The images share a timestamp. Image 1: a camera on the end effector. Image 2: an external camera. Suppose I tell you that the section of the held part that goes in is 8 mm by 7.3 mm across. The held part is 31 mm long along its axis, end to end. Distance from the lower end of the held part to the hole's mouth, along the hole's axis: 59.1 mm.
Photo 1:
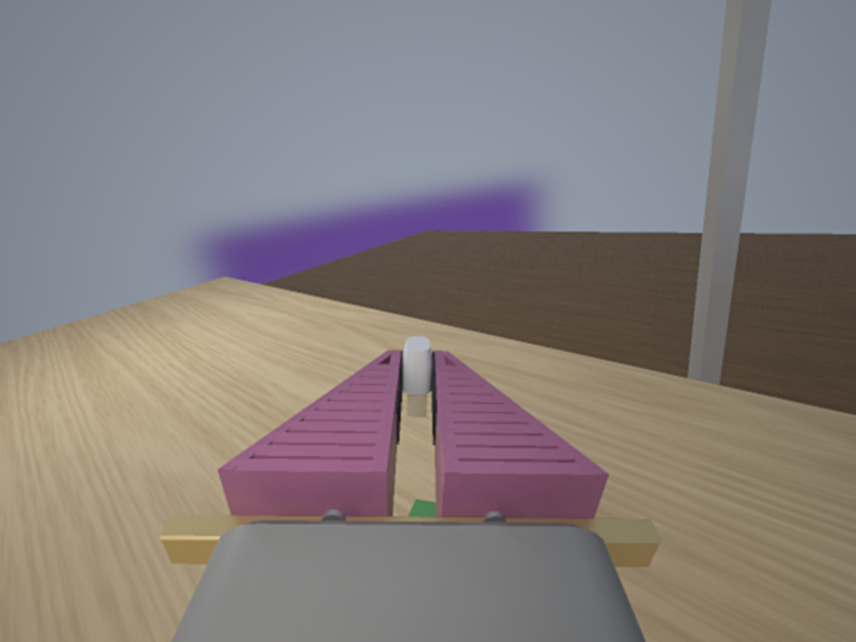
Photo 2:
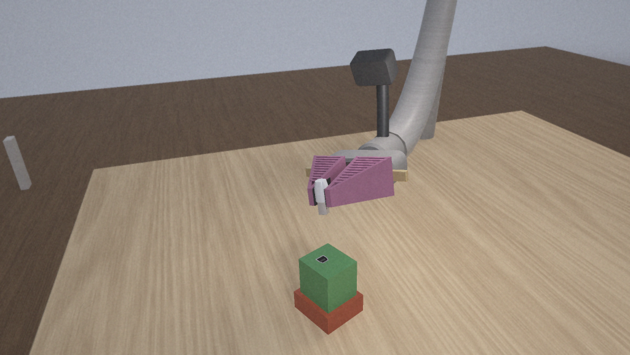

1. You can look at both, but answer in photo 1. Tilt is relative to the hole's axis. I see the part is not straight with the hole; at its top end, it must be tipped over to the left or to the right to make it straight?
It must be tipped to the left.

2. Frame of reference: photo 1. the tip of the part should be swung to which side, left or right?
right

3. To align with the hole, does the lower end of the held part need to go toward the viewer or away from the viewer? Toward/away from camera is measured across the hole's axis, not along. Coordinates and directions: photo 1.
toward

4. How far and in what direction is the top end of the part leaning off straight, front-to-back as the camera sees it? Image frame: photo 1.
7° toward the camera

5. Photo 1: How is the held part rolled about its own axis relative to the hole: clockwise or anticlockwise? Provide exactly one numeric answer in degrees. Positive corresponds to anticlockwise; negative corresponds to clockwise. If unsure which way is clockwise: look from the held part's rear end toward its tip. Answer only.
22

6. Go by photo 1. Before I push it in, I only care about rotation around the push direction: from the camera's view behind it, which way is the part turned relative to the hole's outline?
Counterclockwise

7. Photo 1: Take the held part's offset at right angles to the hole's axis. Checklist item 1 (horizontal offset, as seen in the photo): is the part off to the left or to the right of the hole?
Left
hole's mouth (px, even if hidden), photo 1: (457, 538)
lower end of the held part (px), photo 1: (416, 411)
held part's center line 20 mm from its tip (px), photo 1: (417, 368)
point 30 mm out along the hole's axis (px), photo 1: (448, 483)
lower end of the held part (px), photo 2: (324, 213)
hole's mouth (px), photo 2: (322, 259)
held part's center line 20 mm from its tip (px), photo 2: (321, 191)
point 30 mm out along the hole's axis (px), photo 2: (321, 233)
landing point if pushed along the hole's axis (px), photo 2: (325, 266)
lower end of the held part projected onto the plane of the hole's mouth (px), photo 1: (437, 523)
